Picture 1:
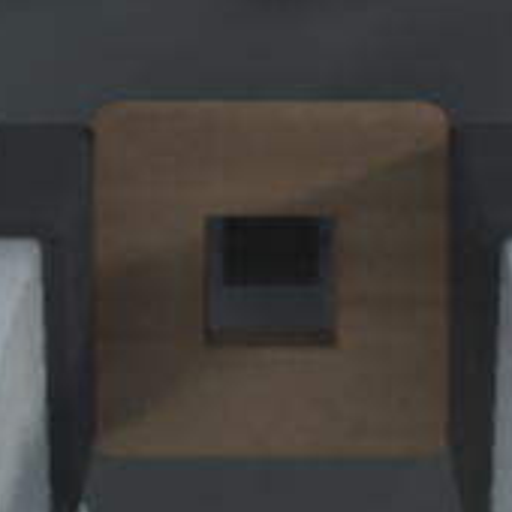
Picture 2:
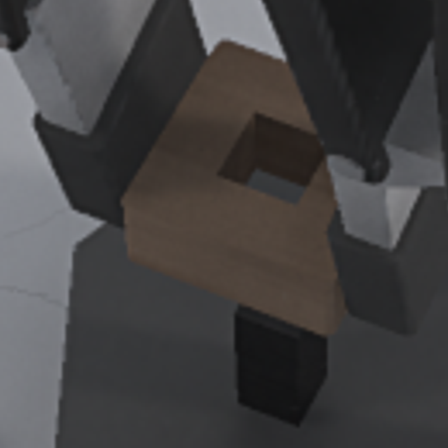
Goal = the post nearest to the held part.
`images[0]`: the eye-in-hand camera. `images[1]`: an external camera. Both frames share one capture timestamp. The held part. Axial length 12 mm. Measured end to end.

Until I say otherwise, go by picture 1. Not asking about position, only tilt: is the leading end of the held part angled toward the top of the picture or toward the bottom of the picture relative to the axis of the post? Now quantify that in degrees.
0°

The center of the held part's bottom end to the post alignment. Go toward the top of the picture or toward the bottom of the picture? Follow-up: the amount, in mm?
0.7 mm up

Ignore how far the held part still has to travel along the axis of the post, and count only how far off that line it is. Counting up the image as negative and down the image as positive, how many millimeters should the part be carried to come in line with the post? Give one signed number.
-0.7 mm

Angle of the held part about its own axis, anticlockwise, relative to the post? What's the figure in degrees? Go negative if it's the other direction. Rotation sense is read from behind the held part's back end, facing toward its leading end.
0

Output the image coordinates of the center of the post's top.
[270, 238]

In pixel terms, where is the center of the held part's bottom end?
[270, 266]

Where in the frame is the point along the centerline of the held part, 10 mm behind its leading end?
[271, 278]

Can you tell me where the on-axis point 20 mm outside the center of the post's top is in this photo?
[270, 259]

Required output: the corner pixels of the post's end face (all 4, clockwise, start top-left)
[222, 190], [318, 190], [318, 286], [222, 286]

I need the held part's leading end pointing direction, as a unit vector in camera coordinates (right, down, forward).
[0.00, -0.05, 1.00]

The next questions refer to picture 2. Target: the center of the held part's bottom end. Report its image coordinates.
[276, 215]

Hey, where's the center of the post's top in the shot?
[280, 299]

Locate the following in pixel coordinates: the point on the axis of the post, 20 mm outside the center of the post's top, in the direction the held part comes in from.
[278, 212]

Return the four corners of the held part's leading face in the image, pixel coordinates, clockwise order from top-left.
[222, 95], [425, 171], [331, 340], [123, 260]

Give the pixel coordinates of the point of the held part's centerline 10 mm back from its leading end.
[275, 168]

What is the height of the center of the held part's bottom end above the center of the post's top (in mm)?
20.2

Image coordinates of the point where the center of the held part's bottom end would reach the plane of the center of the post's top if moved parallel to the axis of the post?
[278, 303]

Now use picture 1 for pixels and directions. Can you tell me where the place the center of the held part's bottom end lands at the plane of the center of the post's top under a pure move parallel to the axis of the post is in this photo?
[270, 245]
